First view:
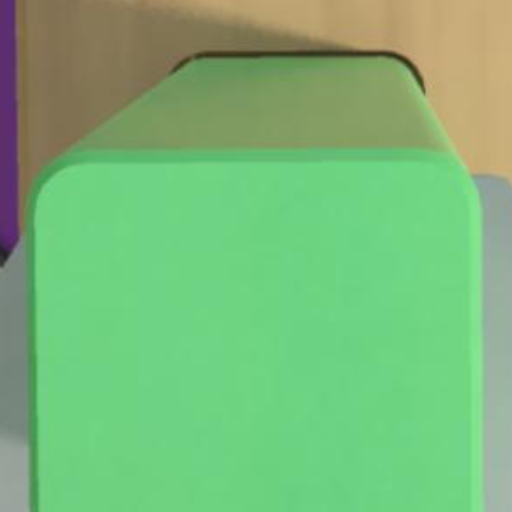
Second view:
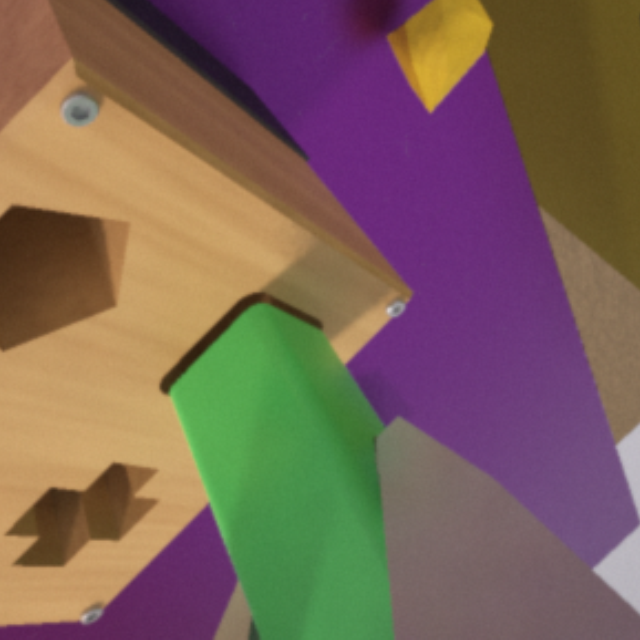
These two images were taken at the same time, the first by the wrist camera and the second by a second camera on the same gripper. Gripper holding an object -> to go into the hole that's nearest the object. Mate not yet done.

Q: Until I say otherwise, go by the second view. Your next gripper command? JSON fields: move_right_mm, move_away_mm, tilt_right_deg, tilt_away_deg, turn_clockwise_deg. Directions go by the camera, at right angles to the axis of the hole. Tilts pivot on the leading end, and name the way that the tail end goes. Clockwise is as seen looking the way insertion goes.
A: {"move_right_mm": -0.3, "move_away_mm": -0.5, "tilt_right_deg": 0, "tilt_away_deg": 0, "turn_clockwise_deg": 0}
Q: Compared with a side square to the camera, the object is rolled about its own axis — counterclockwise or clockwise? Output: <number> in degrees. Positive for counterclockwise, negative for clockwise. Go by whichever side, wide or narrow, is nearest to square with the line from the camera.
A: 25.1
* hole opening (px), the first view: [295, 181]
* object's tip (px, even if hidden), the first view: [295, 178]
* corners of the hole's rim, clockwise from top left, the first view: [163, 51], [425, 49], [427, 309], [166, 311]
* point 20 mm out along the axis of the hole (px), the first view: [291, 207]
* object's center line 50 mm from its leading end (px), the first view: [278, 260]
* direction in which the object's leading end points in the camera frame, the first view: [0.01, -0.03, 1.00]
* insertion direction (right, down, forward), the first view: [0.01, -0.03, 1.00]
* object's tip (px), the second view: [250, 360]
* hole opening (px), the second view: [246, 355]
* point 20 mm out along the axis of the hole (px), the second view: [282, 427]
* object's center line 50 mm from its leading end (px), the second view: [360, 576]
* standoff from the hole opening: 1.5 mm
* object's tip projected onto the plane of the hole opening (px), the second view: [247, 356]
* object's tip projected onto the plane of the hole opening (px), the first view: [295, 176]
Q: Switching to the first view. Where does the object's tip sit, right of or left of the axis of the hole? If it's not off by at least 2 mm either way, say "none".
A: none
